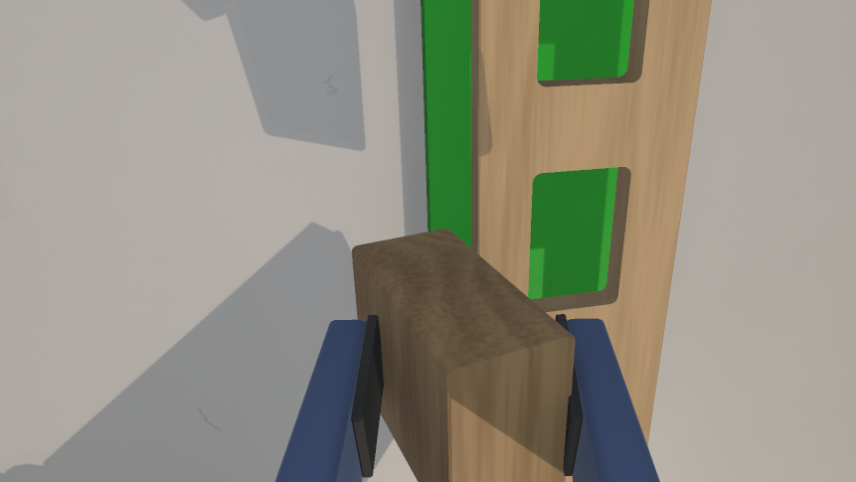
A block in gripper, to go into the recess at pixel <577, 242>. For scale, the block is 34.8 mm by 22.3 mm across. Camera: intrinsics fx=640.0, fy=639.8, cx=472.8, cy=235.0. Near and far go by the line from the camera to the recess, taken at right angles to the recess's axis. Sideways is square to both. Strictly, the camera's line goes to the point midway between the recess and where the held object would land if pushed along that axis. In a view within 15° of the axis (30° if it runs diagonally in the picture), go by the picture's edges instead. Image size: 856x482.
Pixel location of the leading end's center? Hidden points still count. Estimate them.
[405, 307]
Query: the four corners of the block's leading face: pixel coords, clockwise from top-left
[352, 247], [448, 228], [450, 358], [364, 382]
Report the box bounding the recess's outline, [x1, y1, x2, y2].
[527, 166, 632, 314]
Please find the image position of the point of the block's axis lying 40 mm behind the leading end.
[488, 412]
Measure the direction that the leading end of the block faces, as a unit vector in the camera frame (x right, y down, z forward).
[-0.44, -0.36, 0.82]
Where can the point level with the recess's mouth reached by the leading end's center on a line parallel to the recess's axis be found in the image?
[402, 295]
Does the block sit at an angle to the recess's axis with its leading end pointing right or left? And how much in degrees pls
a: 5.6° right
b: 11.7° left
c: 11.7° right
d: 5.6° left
b
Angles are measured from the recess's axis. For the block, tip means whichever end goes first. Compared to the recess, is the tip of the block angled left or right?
Left.
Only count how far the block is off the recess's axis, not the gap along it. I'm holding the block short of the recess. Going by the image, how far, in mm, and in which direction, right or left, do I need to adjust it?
42.0 mm, right
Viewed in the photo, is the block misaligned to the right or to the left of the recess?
Left
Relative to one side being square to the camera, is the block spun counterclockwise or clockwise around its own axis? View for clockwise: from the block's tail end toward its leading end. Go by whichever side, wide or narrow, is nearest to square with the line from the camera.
clockwise
